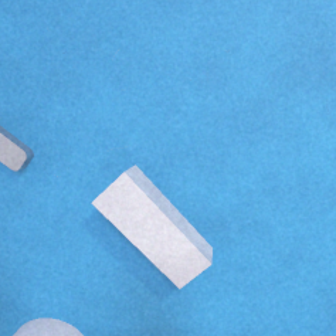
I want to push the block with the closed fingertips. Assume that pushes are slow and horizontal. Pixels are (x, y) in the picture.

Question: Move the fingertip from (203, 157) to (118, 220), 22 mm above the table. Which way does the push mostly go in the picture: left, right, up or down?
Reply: left

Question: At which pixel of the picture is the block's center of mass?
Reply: (157, 227)

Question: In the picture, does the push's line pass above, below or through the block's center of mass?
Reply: Above it

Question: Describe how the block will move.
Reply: It slides, and turns counterclockwise by about 40° (seen from above).
